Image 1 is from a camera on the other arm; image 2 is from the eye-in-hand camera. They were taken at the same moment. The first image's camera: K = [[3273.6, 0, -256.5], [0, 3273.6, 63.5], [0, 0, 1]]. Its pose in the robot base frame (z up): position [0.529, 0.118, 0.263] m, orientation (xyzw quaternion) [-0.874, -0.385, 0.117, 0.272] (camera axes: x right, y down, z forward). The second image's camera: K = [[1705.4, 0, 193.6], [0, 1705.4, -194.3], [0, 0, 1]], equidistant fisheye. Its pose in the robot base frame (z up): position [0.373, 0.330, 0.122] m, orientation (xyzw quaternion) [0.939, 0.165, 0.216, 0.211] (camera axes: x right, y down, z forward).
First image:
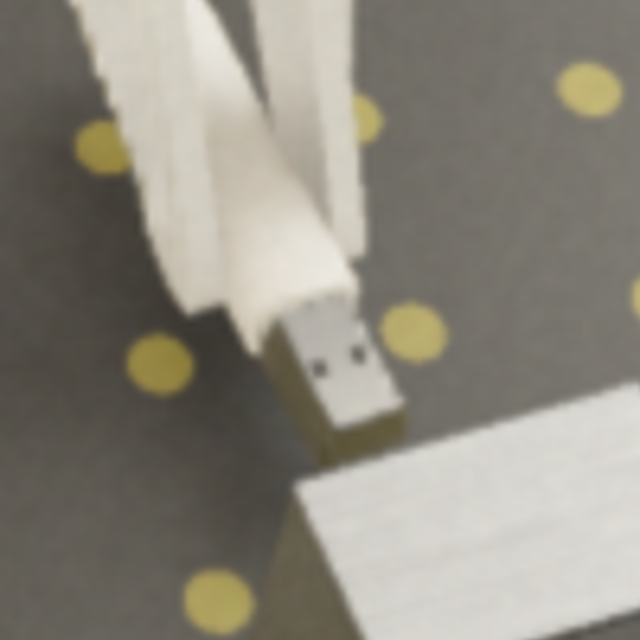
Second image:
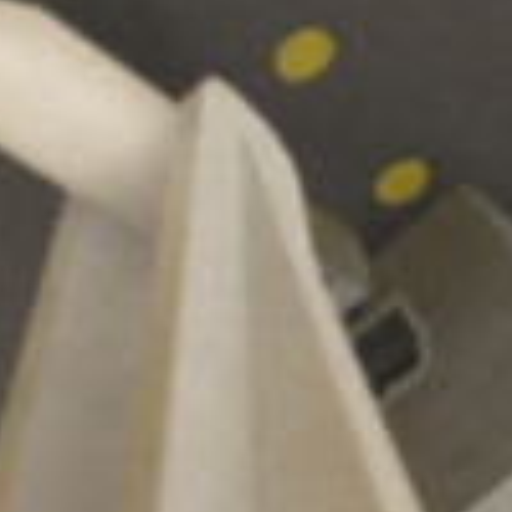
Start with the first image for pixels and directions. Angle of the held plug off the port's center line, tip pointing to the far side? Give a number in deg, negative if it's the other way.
-0.9
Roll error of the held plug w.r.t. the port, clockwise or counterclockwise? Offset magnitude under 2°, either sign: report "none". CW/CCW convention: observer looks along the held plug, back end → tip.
Clockwise
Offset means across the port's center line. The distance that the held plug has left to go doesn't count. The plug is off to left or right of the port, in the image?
Right
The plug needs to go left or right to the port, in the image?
Left
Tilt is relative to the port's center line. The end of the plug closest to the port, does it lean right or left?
It leans right.
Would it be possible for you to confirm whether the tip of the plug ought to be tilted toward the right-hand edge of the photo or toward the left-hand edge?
It ought to be tilted toward the left-hand edge.
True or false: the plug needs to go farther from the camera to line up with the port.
False
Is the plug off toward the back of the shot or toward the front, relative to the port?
Toward the back
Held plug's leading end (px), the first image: [365, 438]
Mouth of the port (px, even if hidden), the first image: [392, 562]
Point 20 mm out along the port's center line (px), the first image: [295, 357]
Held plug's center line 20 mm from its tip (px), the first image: [266, 248]
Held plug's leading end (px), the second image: [334, 284]
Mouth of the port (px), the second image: [381, 356]
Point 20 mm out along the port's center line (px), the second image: [266, 283]
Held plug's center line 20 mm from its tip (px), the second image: [203, 199]
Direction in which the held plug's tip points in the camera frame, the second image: [0.63, 0.55, 0.55]
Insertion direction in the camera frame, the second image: [0.60, 0.56, 0.57]
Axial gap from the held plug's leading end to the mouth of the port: 11.8 mm
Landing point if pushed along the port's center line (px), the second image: [399, 327]
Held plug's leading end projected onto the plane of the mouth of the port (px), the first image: [424, 559]
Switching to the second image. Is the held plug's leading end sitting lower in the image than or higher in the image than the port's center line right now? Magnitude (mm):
3.4 mm higher
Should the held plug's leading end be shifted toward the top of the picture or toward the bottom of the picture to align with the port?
Down
